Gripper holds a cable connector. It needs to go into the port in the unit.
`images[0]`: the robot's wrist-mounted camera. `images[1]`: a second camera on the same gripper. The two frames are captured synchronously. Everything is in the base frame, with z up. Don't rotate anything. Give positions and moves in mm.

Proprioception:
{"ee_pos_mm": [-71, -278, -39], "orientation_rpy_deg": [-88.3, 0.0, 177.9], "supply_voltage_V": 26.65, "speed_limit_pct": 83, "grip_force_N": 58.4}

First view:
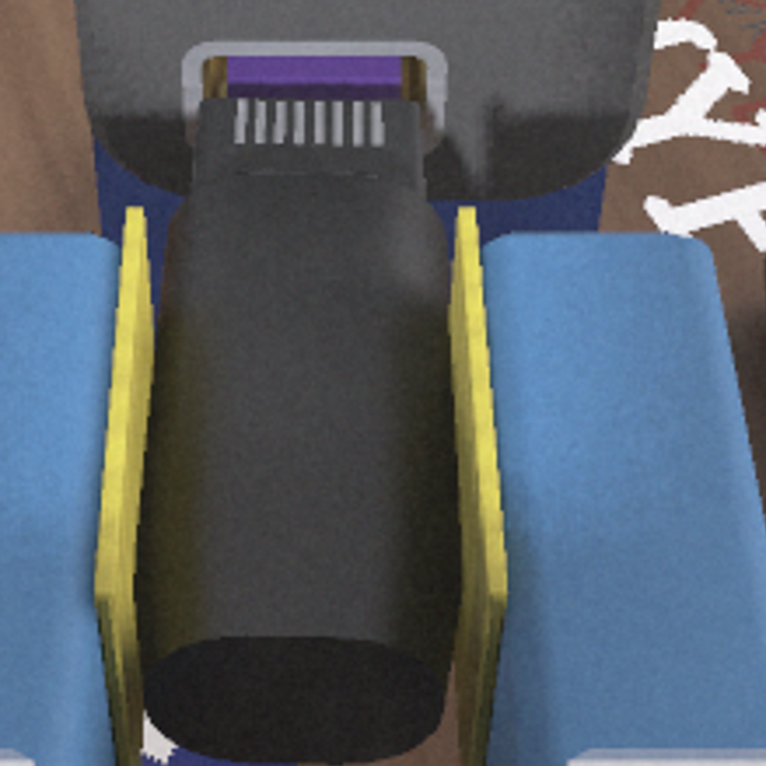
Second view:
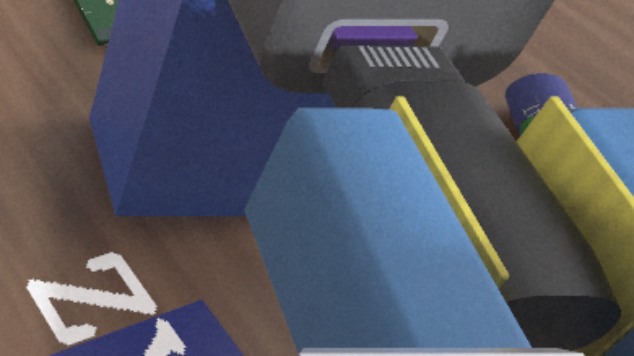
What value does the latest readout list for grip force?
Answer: 58.4 N
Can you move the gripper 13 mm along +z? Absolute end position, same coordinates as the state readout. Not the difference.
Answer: [-71, -278, -26]
